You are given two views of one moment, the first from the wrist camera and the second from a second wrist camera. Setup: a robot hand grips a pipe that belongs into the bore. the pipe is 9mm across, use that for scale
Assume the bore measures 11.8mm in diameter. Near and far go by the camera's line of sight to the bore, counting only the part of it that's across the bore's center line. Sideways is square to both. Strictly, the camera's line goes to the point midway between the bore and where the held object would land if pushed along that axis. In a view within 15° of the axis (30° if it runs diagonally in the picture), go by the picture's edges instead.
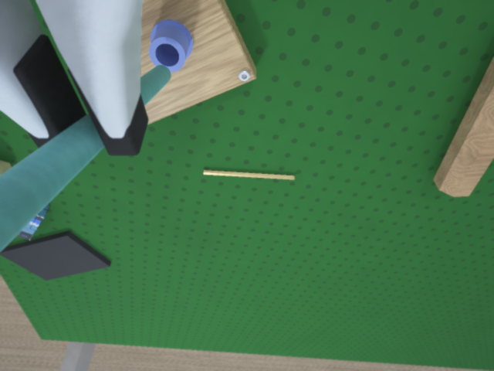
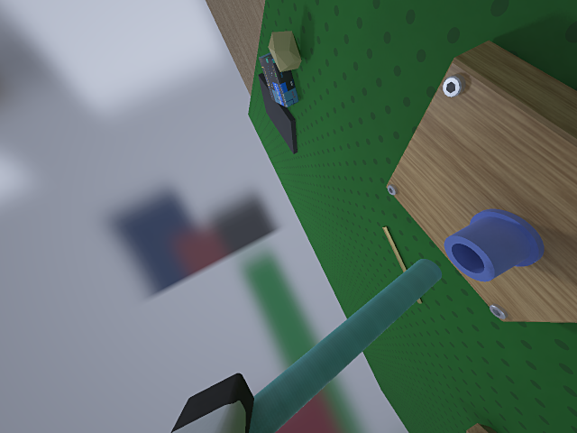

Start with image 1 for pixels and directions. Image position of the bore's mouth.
(167, 55)
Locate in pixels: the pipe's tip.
(161, 74)
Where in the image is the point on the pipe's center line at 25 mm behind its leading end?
(148, 86)
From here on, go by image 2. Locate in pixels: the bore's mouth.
(466, 258)
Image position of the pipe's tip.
(428, 269)
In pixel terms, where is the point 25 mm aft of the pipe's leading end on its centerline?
(383, 308)
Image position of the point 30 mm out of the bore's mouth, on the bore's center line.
(395, 300)
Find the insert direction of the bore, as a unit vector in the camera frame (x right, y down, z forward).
[0.88, -0.46, 0.08]
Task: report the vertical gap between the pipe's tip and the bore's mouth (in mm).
12 mm
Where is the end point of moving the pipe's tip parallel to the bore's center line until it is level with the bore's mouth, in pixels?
(456, 253)
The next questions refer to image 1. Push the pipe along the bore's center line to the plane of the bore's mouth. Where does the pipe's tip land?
(166, 62)
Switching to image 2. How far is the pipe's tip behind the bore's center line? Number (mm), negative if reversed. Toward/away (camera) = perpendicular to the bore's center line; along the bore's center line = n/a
3
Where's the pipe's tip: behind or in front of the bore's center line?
Behind
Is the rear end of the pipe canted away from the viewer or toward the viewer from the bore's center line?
Toward
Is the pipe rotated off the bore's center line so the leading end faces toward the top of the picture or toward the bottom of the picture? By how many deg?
Up, 8 degrees
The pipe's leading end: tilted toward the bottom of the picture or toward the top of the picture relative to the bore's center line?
Up
